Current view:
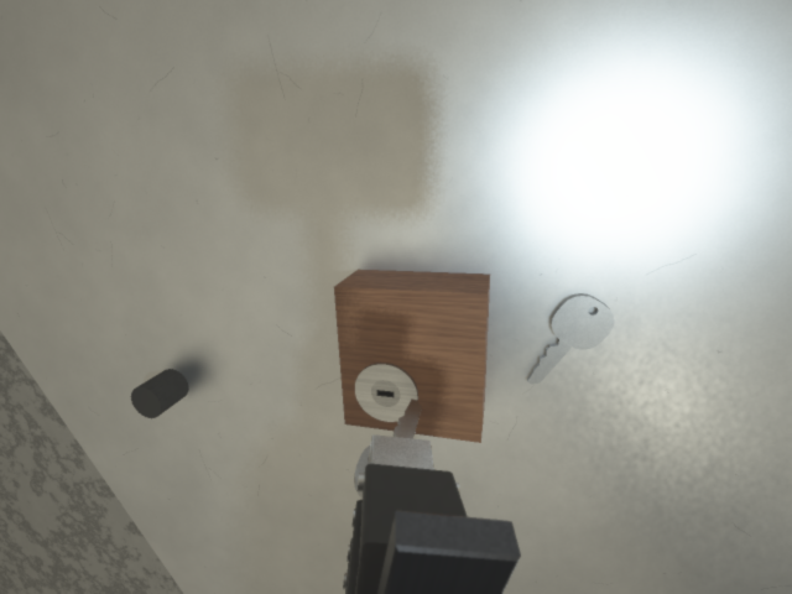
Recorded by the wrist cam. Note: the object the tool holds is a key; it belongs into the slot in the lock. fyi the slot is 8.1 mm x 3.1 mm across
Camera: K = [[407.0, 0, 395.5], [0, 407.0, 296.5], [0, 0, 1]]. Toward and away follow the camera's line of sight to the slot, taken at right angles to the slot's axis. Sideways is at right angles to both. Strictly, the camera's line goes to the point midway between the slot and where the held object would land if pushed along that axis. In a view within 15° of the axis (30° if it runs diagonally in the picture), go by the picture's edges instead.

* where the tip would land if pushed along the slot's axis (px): [417, 392]
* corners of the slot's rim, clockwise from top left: [376, 389], [394, 391], [394, 397], [377, 395]

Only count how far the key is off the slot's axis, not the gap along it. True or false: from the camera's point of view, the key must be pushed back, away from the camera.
True

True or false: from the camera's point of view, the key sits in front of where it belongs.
True

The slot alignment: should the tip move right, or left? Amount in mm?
12.7 mm left

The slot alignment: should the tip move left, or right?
left
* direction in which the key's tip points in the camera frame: [0.24, -0.42, 0.88]

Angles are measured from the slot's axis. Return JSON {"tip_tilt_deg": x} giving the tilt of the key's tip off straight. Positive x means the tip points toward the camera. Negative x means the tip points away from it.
{"tip_tilt_deg": 6}

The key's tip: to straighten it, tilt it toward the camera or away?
Away, by 6°.
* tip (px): [413, 401]
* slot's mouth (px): [385, 393]

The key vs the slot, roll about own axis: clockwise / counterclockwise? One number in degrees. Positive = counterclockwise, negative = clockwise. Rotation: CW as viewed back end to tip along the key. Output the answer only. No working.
-12
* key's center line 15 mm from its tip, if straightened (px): [405, 422]
